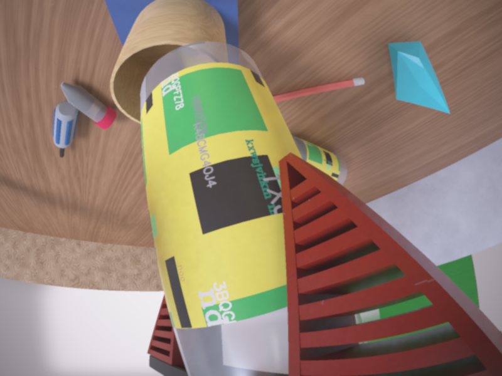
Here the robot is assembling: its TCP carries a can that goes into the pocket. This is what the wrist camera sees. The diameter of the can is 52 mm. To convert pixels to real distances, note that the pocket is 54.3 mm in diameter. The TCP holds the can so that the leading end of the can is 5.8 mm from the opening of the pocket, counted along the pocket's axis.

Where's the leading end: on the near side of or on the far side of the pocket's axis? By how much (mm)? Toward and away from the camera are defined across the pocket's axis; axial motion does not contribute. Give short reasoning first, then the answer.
Leading end at (200, 90), pocket at (169, 92)
Gap along the axis ≈ 5.8 mm
Pushed straight in, it lands at (200, 81)
Its miss has a component of 11.9 px to the near side
Scale that way ≈ 1.58 px/mm
Offset = 11.9 / 1.58 = 7.5 mm
So: Near side, 7.5 mm

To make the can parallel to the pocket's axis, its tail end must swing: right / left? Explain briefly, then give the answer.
Leading end at (200, 90)
50 mm back along its center line: (228, 194)
If it were straight, that would be at (202, 198)
The difference has a component of 25.4 px right
At about 3.04 px/mm, that's 25.4 / 3.04 = 8.4 mm
Its tail end leans asin(8.4 / 50) = 10° that way, so its leading end points left
So: Left

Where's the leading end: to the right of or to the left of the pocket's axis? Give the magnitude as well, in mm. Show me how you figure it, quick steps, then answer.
Leading end at (200, 90), pocket at (169, 92)
Gap along the axis ≈ 5.8 mm
Pushed straight in, it lands at (200, 81)
Its miss has a component of 30.6 px right
Scale that way ≈ 2.17 px/mm
Offset = 30.6 / 2.17 = 14.1 mm
So: Right, 14.1 mm
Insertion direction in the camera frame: [-0.11, -0.91, 0.40]
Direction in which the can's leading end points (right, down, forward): [-0.28, -0.88, 0.38]
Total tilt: 10 degrees
